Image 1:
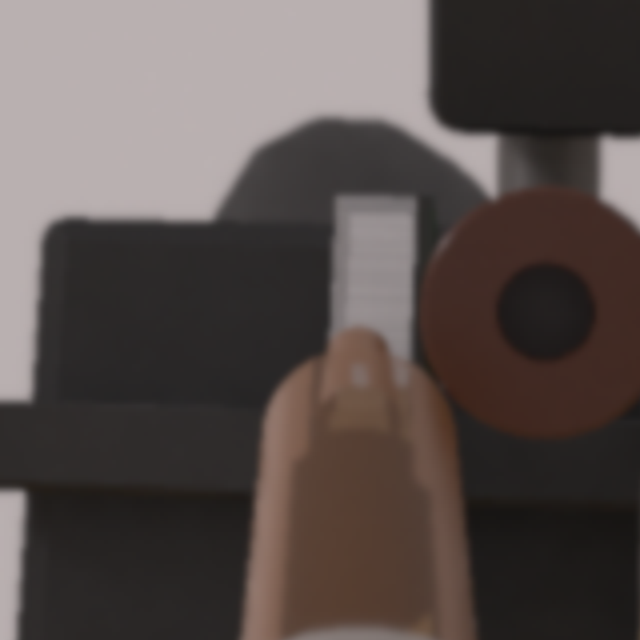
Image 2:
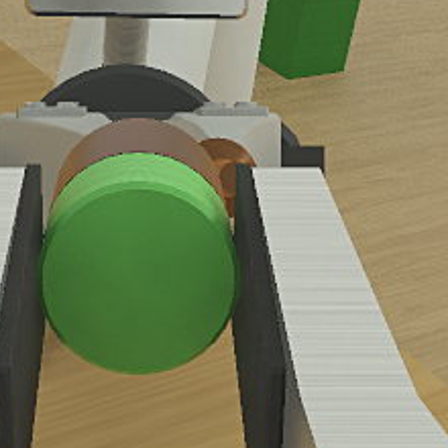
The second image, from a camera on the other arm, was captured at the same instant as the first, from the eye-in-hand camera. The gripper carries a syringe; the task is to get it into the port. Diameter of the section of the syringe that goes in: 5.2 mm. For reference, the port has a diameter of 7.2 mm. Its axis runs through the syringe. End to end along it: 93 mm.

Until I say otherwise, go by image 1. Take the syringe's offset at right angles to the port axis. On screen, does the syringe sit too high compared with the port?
No
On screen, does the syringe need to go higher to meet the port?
Yes
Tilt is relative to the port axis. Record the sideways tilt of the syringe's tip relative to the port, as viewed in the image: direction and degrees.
Left, 3°
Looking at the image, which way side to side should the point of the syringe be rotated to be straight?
Right
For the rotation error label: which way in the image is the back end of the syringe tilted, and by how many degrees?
Right, 3°
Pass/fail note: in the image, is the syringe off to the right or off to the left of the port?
Off to the left
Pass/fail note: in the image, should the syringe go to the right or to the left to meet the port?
To the right
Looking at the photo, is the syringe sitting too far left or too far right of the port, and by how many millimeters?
Too far left, 12 mm
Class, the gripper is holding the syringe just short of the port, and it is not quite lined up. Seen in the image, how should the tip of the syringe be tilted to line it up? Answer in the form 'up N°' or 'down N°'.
down 15°
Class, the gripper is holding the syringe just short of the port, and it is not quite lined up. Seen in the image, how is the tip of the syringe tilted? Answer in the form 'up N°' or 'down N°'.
up 15°
